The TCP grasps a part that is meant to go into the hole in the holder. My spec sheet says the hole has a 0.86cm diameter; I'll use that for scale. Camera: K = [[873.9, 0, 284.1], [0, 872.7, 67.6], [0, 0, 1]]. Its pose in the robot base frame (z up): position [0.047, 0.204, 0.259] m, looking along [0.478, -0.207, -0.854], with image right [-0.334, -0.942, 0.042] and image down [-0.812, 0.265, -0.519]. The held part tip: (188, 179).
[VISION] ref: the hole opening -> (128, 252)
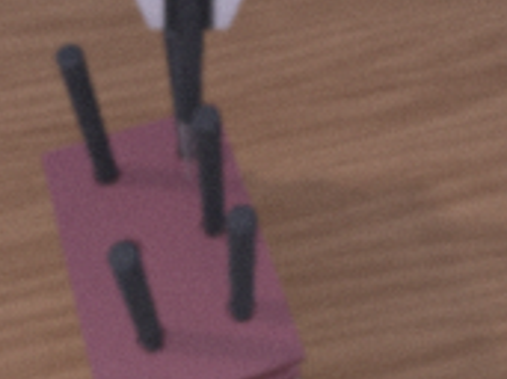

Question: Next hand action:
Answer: Swing the part's top 3 deg left, pivoting on its tip. Shift the part 0.0214 m left and 0.0140 m closer to the camera. Then push it straight in.
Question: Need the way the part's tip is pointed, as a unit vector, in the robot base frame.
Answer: [0.02, 0.05, -1.00]
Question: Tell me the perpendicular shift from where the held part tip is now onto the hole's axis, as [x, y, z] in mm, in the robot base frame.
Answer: [-12.5, 22.4, 0.0]
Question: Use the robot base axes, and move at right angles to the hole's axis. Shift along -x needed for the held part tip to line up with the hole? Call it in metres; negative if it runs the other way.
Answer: 0.0125
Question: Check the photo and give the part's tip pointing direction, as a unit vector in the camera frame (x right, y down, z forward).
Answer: [-0.09, 0.51, 0.85]
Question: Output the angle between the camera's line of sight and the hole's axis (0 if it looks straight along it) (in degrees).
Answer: 21 deg
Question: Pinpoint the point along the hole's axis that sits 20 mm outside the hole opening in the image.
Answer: (120, 227)
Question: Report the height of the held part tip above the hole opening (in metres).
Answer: 0.0095 m
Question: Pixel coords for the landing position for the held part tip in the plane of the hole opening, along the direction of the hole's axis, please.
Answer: (190, 192)
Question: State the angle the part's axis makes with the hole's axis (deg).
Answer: 3 deg
